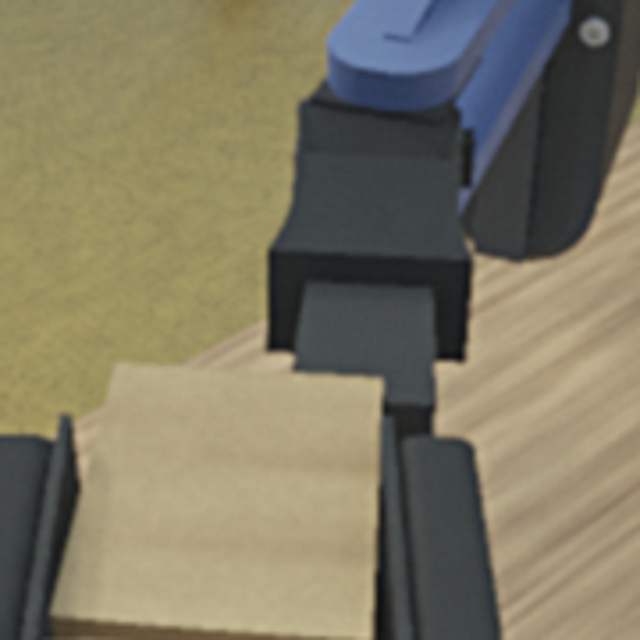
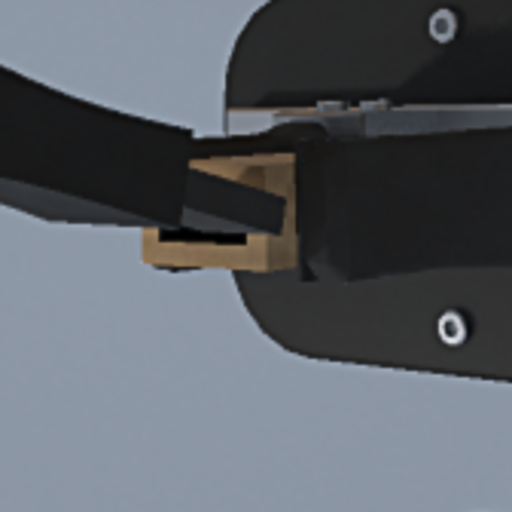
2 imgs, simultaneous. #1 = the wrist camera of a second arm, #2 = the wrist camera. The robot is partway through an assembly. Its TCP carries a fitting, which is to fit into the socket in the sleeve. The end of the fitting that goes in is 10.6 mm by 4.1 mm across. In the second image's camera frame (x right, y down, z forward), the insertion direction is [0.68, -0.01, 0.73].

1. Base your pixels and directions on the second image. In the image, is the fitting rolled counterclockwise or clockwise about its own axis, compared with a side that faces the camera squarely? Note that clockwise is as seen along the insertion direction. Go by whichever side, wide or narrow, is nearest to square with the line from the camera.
Counterclockwise

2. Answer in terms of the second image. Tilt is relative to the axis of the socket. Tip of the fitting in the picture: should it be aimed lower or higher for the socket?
higher

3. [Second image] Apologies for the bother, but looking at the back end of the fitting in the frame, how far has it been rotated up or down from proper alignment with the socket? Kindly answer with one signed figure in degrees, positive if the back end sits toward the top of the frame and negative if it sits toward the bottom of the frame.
+14°

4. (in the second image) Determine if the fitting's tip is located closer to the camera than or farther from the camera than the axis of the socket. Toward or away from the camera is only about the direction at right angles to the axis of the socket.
Closer

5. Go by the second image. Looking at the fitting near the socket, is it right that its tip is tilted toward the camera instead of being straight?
No
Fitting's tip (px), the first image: (360, 425)
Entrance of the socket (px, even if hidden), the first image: (248, 432)
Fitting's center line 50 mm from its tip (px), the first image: (375, 197)
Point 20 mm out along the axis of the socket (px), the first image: (273, 263)
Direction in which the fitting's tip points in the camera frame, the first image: [-0.08, 0.46, -0.89]
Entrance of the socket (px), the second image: (201, 216)
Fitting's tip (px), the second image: (246, 215)
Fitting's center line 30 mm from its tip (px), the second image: (57, 158)
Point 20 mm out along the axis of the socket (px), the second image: (77, 229)
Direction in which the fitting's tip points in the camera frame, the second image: [0.66, 0.24, 0.71]
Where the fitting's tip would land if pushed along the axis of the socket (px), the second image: (256, 214)
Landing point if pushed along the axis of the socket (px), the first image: (359, 443)

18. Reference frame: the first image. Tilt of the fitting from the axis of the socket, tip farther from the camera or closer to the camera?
Closer

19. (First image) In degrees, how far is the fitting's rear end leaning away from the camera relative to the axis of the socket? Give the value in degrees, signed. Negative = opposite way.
14
